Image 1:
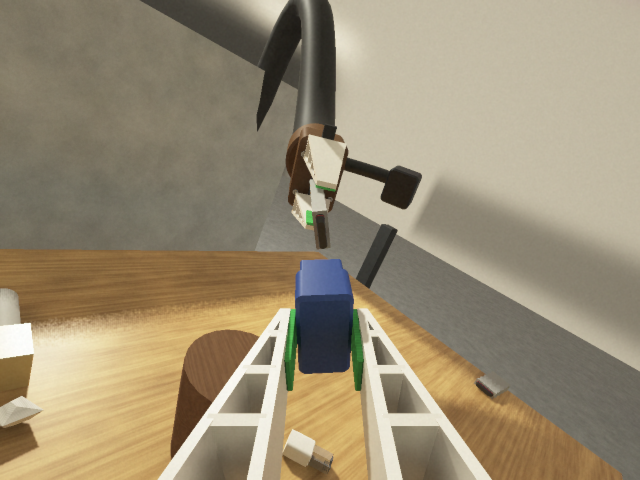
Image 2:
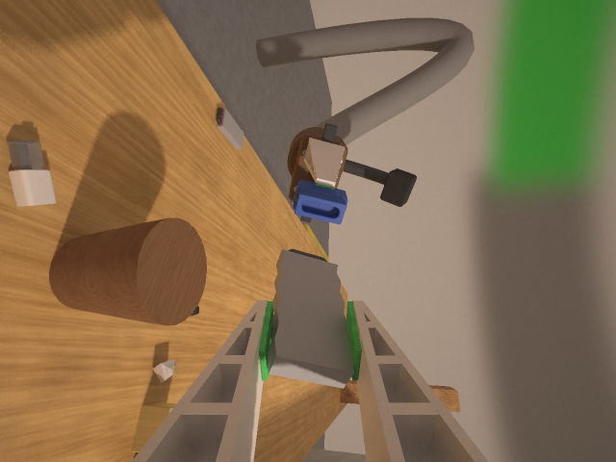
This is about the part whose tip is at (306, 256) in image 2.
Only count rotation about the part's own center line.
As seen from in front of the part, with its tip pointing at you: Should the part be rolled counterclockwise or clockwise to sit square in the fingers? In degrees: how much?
Clockwise, 20 degrees

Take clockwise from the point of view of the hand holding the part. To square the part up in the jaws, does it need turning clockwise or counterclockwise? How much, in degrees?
Counterclockwise, 20 degrees

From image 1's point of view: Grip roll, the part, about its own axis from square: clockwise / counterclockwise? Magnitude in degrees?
Counterclockwise, 20 degrees

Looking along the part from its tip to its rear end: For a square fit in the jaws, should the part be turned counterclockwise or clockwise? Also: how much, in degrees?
Clockwise, 20 degrees

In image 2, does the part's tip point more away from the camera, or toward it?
Away
